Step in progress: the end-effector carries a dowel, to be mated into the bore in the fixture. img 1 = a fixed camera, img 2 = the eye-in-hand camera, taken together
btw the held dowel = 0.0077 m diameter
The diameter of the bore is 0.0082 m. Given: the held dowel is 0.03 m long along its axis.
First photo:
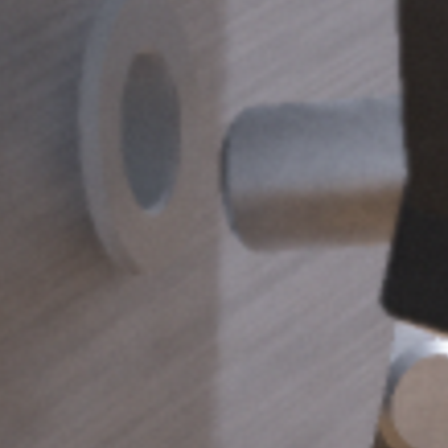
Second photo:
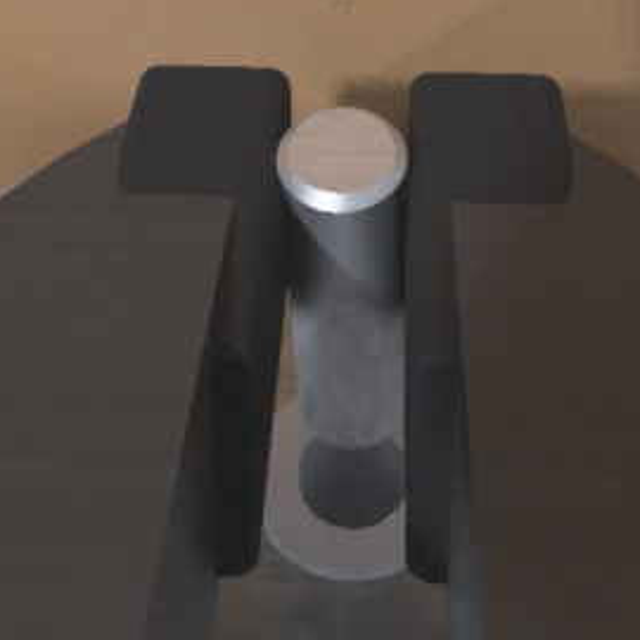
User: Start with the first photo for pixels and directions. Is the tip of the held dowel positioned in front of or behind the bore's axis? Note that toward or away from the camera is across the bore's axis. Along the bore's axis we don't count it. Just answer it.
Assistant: behind
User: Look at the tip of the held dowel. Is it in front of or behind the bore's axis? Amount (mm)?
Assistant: behind, 0.7 mm
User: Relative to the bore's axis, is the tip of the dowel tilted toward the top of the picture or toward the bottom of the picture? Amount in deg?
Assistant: down, 2°
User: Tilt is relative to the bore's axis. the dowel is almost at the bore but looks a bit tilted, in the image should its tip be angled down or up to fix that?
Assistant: its tip should be angled up.
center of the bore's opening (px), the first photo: (151, 130)
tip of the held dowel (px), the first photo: (239, 181)
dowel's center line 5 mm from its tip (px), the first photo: (330, 174)
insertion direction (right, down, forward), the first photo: [-0.89, 0.00, 0.46]
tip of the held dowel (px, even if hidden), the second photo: (352, 403)
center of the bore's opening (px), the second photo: (353, 472)
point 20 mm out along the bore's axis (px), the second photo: (354, 318)
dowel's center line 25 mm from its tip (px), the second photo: (343, 199)
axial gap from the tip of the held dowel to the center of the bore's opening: 4.6 mm
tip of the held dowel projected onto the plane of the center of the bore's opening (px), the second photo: (352, 435)
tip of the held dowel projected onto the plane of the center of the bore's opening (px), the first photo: (157, 184)
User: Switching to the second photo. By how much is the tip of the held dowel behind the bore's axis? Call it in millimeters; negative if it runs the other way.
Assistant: 2.9
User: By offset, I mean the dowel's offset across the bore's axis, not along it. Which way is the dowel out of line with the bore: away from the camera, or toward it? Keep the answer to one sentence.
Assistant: It is out of line away from the camera.
